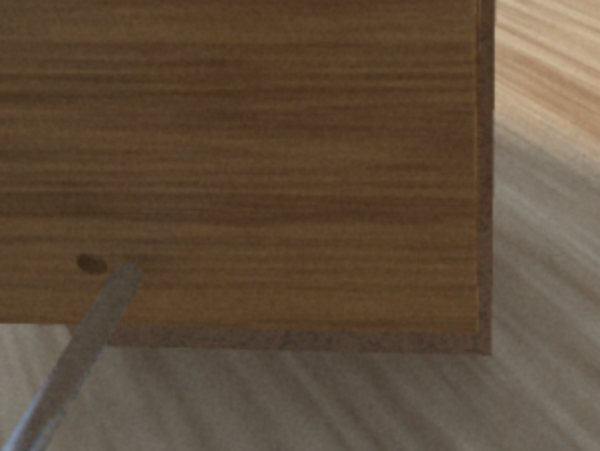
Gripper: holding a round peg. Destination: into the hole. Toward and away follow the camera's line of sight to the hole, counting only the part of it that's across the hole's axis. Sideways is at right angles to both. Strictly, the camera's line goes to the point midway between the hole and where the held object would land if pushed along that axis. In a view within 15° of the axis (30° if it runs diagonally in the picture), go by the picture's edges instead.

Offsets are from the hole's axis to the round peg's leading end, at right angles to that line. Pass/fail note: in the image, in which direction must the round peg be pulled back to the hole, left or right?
Left
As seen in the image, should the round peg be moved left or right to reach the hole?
Left
